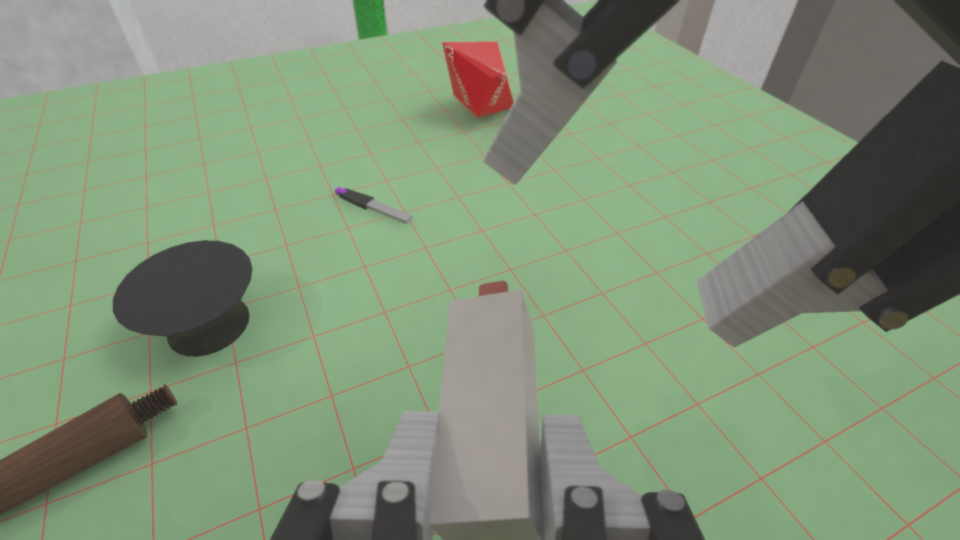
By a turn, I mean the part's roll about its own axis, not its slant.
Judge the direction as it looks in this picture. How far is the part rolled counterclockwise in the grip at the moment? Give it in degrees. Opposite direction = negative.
15
